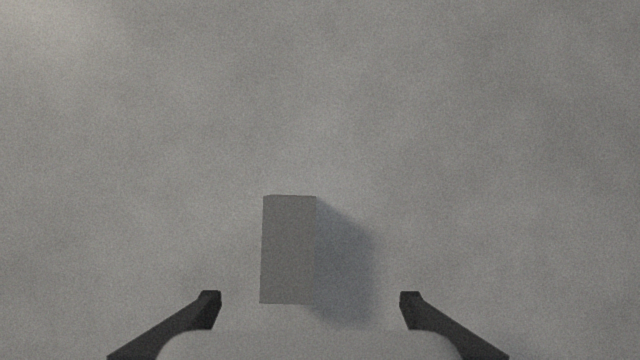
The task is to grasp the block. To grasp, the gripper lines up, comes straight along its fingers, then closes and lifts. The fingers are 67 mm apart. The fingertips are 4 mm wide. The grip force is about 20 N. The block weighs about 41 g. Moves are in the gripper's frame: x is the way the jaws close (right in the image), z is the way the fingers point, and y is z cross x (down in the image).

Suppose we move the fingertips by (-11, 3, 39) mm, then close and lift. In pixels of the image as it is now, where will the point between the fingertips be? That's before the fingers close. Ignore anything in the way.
(288, 259)

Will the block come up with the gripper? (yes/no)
yes

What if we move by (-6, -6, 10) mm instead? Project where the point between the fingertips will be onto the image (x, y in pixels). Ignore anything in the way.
(296, 270)

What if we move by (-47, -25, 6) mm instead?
(187, 228)

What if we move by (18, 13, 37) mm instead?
(347, 281)
